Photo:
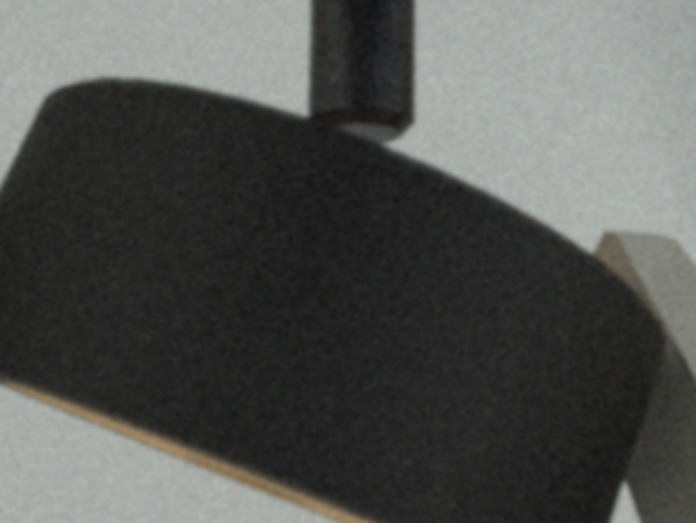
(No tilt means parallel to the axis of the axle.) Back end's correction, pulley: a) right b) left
a
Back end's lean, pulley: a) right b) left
b
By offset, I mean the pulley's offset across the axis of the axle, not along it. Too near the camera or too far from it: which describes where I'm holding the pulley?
Too near the camera.
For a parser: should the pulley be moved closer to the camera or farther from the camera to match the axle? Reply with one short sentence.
It should be moved farther from the camera.
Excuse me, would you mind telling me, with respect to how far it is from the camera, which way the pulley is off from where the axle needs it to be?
Too near the camera
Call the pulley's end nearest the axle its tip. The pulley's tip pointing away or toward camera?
away
